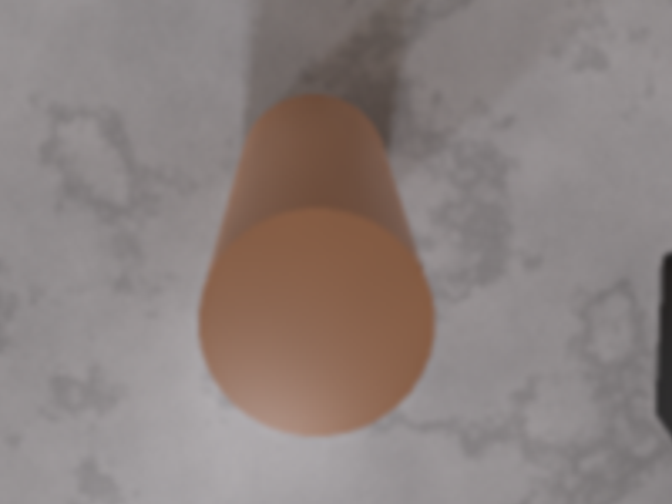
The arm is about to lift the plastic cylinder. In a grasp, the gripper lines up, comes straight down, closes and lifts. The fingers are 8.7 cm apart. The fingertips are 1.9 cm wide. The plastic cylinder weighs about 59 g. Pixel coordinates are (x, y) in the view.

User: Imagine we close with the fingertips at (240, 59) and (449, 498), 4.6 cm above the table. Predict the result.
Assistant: It's held firmly, and lifts cleanly.
